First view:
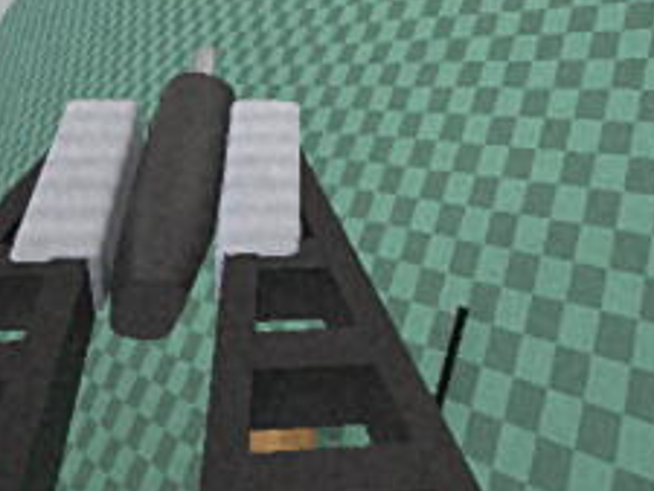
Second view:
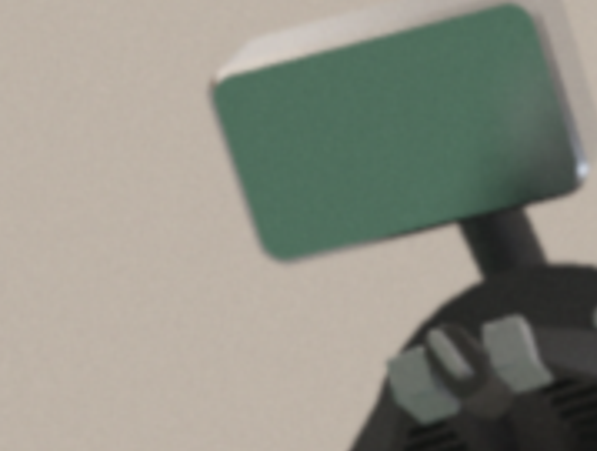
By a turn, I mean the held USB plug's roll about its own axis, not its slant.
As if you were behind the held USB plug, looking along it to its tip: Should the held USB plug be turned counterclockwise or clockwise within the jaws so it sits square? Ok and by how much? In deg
counterclockwise, 18.1°
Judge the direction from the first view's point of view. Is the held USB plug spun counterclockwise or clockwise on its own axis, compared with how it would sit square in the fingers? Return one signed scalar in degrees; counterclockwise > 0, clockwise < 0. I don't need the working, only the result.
-18.1
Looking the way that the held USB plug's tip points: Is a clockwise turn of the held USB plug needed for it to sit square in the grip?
no
